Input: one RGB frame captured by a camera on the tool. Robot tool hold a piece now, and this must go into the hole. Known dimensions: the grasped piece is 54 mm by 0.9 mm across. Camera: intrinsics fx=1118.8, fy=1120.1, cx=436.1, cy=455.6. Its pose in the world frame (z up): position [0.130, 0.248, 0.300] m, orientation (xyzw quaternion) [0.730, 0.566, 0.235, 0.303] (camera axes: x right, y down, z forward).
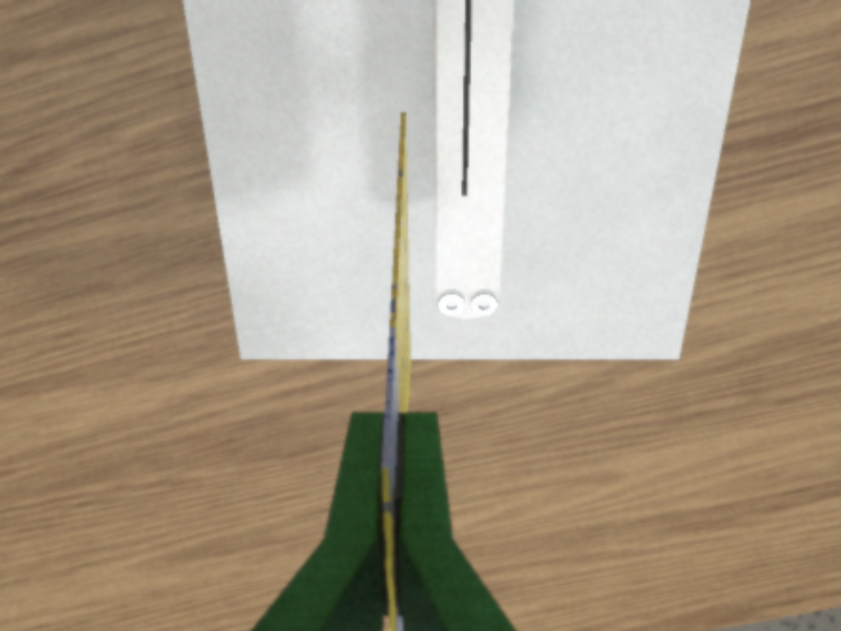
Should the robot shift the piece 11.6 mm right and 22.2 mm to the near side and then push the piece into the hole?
Yes. It's already straight, so go ahead.
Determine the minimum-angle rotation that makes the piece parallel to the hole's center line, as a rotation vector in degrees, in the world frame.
[0, 0, 0]
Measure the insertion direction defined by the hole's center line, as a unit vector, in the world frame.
[0.00, 0.00, -1.00]
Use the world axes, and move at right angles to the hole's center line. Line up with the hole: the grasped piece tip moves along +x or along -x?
-x
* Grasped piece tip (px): (406, 243)
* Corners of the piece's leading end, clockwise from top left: (400, 118), (406, 118), (410, 348), (406, 348)
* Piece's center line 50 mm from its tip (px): (399, 424)
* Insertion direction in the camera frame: [0.00, -0.71, 0.71]
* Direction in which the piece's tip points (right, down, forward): [0.00, -0.71, 0.71]
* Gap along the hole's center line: 24.2 mm
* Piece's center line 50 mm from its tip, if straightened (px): (400, 424)
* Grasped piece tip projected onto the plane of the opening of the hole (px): (408, 175)
